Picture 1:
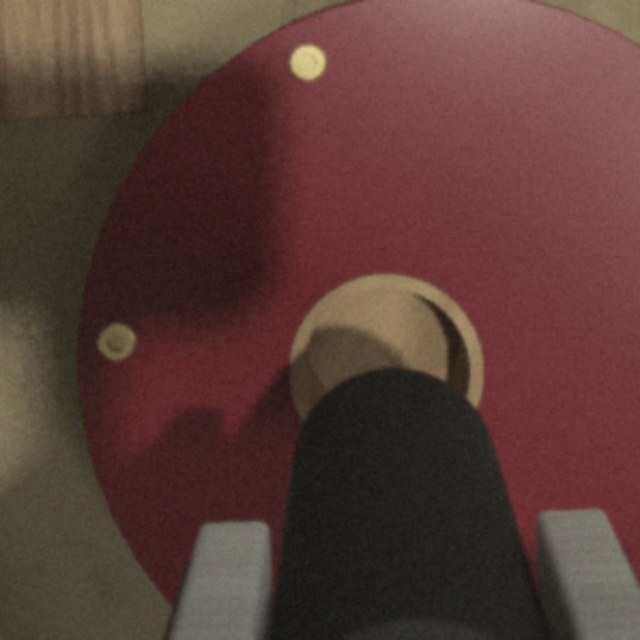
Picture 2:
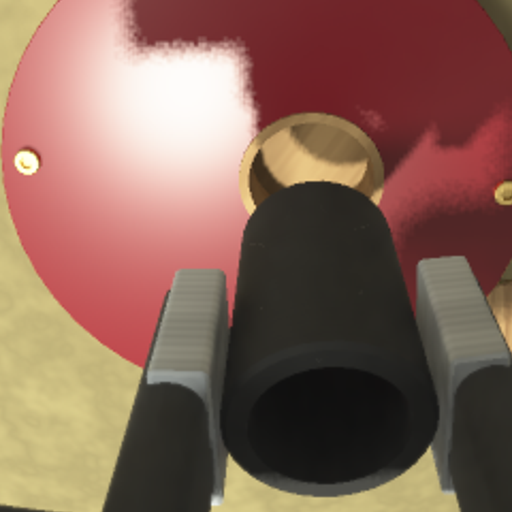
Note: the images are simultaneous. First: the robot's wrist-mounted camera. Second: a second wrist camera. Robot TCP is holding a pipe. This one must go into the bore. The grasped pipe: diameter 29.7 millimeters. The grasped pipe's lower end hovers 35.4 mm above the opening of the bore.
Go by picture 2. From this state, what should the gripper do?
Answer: It's lined up and straight, so slide it straight in.
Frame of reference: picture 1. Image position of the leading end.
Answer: (394, 470)
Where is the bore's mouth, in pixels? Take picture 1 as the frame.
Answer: (386, 371)
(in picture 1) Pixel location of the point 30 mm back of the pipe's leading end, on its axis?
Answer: (405, 602)
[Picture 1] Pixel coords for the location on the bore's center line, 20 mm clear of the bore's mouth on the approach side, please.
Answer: (390, 422)
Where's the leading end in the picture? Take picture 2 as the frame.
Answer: (316, 247)
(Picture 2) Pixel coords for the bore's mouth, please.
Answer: (311, 181)
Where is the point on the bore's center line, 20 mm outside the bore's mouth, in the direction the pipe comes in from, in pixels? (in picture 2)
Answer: (314, 215)
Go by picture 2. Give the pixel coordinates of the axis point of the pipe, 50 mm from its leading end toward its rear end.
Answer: (328, 400)
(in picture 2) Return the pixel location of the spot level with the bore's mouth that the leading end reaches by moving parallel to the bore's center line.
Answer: (311, 181)
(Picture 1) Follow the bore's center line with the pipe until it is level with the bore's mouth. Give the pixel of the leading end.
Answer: (386, 371)
